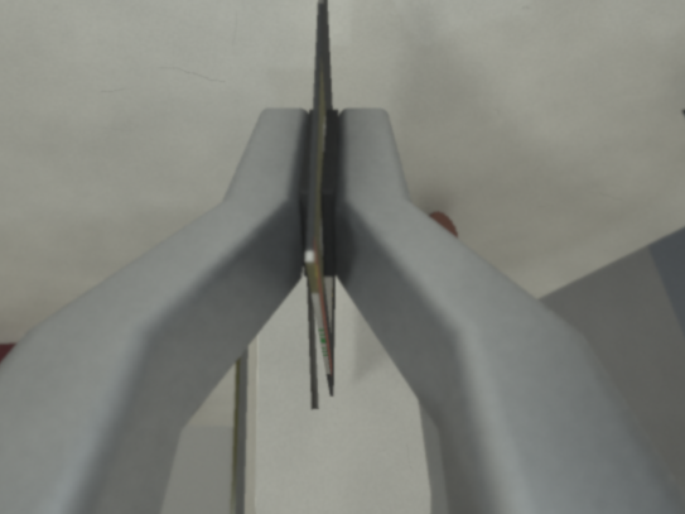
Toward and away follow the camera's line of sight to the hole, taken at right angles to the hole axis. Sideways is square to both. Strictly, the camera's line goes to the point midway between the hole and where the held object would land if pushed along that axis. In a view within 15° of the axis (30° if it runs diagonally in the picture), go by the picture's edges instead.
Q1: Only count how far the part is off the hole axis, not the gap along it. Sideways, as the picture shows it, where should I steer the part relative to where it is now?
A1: Further left

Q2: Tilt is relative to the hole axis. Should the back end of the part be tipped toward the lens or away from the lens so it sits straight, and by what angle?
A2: Away from the lens, 7.6°

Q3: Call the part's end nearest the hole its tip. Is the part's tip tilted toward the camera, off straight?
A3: No.

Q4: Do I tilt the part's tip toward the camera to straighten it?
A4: Yes.

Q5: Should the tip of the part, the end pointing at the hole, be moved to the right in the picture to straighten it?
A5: No

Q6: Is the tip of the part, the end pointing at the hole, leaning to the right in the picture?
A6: Yes

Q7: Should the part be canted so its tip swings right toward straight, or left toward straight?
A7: Left

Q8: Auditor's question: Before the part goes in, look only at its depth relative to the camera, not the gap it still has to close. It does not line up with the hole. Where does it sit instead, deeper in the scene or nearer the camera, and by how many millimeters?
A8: Deeper in the scene, 3 mm

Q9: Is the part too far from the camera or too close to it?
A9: Too far from the camera, by 3 mm.

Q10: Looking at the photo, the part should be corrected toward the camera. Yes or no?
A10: Yes

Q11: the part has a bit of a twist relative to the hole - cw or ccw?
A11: cw

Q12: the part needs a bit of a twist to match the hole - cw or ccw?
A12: ccw

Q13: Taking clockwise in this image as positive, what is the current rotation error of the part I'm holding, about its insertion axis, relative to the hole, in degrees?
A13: +4.3°
